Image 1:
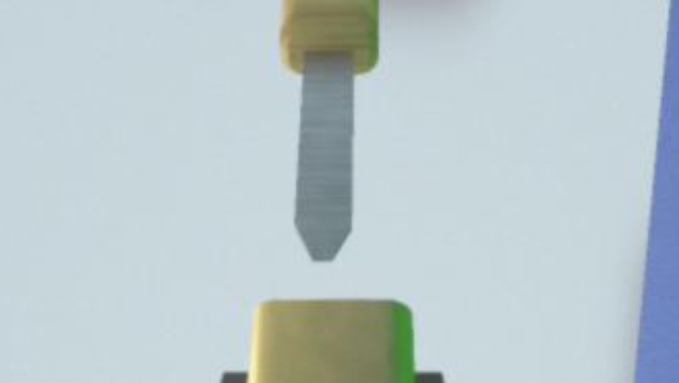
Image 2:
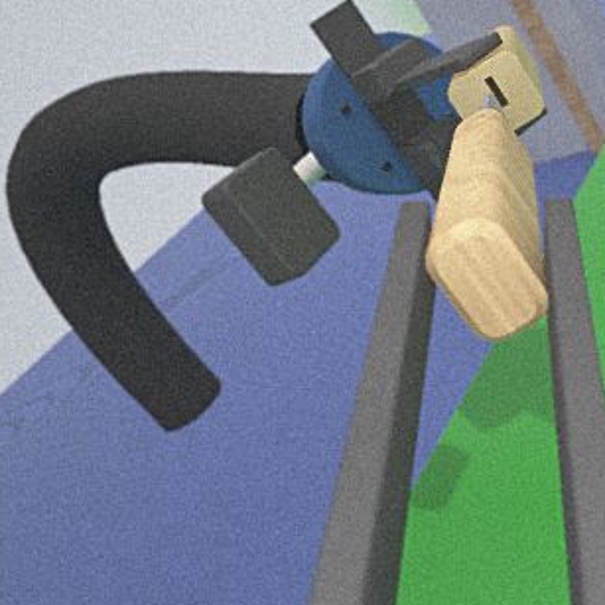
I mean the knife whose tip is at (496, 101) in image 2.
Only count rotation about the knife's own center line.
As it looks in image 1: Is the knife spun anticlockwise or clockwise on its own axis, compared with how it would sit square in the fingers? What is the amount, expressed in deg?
31° clockwise
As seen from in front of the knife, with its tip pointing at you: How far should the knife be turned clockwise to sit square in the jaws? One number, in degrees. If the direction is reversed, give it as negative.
-31
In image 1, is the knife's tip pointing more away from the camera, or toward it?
Toward
